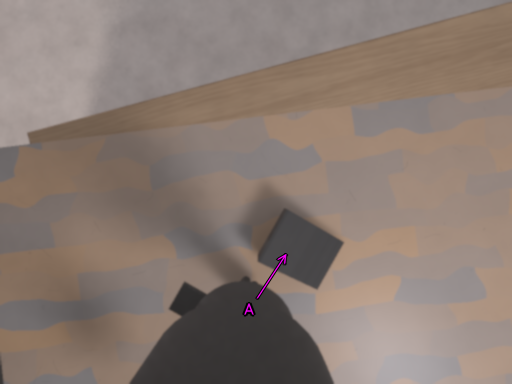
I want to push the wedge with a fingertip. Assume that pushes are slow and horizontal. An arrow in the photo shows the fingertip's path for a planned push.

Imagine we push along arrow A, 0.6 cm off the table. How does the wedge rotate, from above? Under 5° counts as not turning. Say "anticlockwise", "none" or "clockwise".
none
